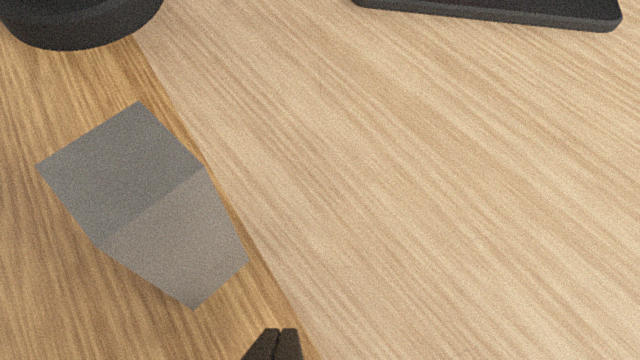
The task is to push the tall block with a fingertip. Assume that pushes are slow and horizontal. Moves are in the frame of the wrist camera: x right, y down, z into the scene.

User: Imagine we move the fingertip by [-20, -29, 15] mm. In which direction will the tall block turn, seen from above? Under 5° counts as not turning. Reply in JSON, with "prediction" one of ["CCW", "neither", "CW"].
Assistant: {"prediction": "CCW"}

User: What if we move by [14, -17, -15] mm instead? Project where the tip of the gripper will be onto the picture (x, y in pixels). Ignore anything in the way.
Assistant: [323, 307]
